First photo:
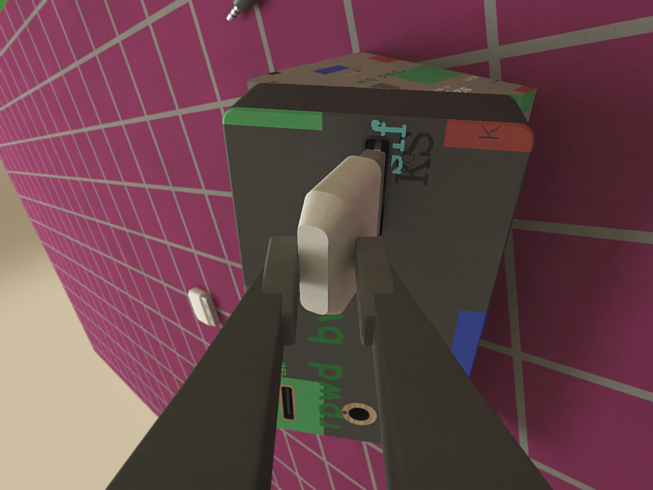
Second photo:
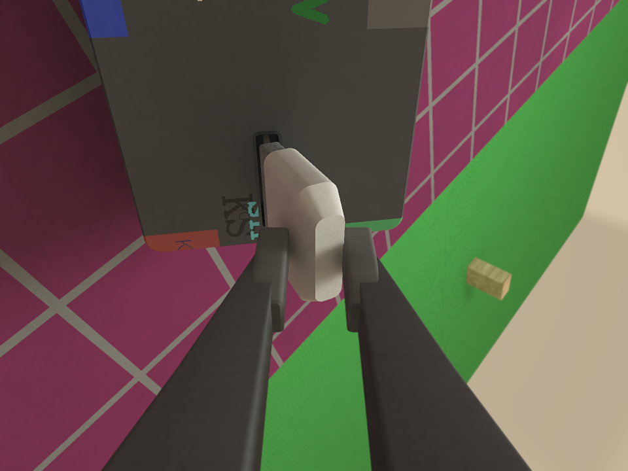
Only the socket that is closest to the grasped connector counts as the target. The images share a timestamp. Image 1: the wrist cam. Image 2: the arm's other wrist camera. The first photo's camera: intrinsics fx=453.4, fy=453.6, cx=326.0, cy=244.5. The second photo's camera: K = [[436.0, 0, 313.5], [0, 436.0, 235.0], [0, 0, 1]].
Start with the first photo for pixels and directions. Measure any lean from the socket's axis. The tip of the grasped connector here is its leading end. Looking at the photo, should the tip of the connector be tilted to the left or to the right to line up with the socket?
To the left.

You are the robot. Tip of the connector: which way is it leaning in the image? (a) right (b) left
a

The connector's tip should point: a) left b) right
a
